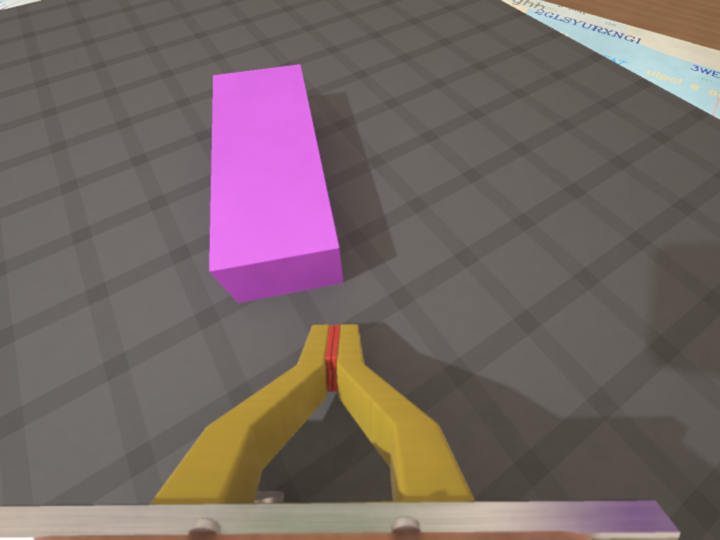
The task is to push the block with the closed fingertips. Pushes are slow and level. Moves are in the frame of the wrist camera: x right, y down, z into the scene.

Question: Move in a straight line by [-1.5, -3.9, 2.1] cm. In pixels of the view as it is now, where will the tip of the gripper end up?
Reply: [306, 243]

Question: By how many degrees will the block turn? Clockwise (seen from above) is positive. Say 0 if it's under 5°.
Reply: 0
